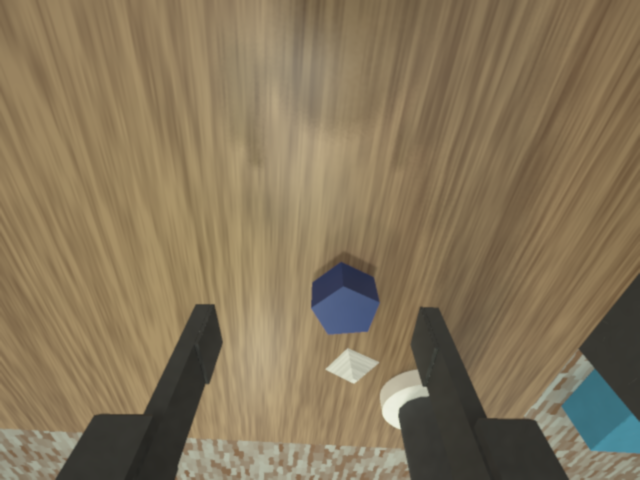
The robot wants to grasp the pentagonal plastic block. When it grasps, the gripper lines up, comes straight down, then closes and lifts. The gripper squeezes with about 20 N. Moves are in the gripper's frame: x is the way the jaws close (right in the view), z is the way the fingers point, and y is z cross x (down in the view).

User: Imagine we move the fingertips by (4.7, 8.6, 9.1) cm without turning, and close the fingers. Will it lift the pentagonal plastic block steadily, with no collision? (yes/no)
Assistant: no

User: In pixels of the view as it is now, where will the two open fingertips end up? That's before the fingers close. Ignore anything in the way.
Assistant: (323, 314) and (425, 315)

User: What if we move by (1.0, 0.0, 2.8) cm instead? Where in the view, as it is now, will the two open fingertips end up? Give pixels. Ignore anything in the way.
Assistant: (253, 281) and (419, 284)

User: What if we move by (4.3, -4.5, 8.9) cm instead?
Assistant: (321, 157) and (462, 159)
